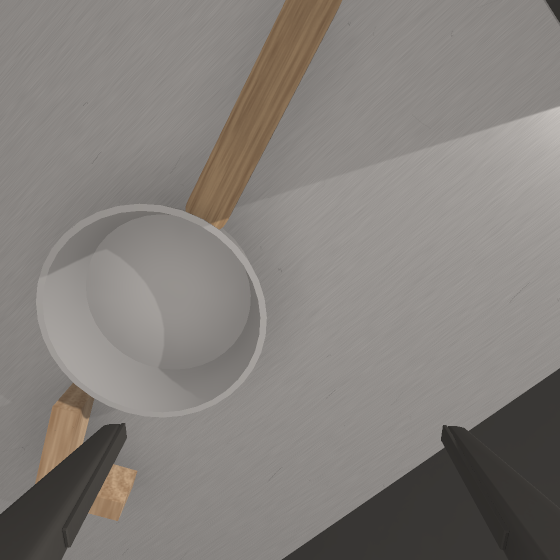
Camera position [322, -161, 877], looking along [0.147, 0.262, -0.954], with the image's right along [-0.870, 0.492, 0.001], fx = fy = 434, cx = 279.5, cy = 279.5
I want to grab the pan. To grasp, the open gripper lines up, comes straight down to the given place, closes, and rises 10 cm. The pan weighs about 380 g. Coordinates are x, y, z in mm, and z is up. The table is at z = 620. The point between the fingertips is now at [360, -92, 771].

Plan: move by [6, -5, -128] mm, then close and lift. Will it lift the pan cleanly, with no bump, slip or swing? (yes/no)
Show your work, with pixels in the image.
Open fingertips: [187, 286] and [347, 287]
Their height above the table: 23 mm
Way in: clear.
The fingers overlap it by 18 mm from their tips.
Width at the pads: 7 mm
Once gripped, the pads press on it about 15° from head-on.
Weight: about 380 g
Center of mass: [172, 286], 51 mm horizontally from the middle of where it's gripped
That's more twist than the pads can resist.
Answer: no

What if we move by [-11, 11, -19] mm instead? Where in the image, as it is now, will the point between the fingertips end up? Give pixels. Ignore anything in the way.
[328, 404]
